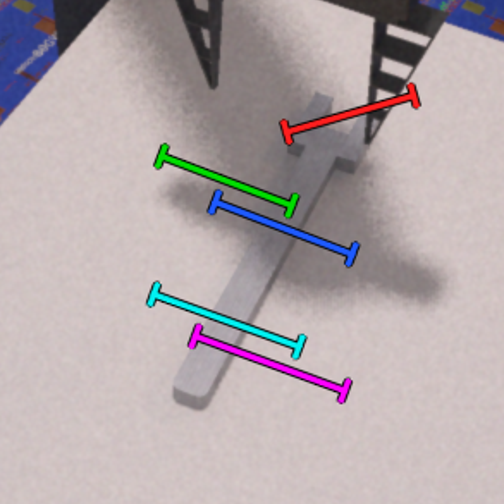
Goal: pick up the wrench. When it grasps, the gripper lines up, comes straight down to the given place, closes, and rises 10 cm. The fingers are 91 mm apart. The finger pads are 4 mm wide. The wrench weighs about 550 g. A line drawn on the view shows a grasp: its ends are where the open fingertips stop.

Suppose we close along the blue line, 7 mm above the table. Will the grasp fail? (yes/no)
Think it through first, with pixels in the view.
Open fingertips: [215, 202] and [352, 254]
Way in: clear.
The fingers overlap it by 5 mm from their tips.
Width at the pads: 20 mm
Once gripped, the pads press on it head-on.
Weight: about 550 g
Center of mass: [281, 228], 0 mm horizontally from the middle of where it's gripped
The pads can hold that.
Answer: no
